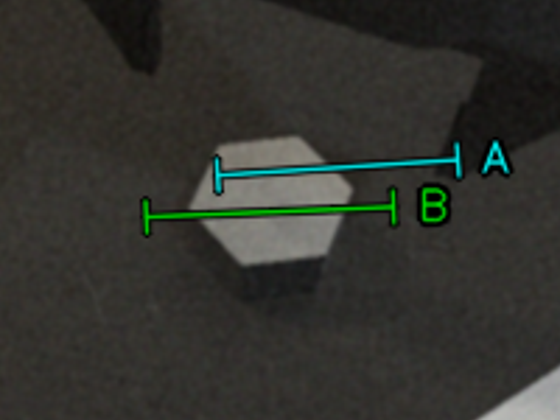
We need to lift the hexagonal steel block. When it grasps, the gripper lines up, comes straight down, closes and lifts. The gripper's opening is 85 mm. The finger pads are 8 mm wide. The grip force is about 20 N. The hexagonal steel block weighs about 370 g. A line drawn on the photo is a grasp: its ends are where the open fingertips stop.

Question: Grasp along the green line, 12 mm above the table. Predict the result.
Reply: It's held firmly, and lifts cleanly.
